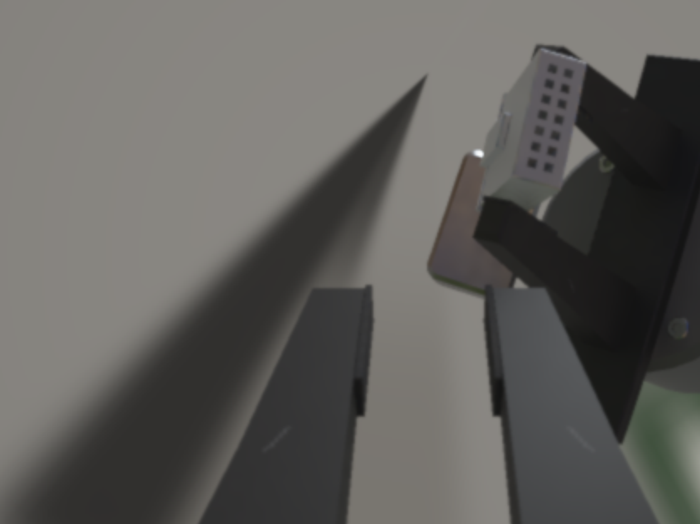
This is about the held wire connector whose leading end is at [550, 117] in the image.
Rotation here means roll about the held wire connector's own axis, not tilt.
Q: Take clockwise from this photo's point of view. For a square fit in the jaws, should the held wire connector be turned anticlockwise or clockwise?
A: clockwise
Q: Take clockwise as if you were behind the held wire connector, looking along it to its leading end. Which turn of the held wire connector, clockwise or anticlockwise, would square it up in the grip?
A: anticlockwise
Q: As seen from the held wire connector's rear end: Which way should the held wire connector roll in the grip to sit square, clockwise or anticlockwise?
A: anticlockwise
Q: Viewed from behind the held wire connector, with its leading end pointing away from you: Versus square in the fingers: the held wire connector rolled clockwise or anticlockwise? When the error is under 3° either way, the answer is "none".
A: clockwise
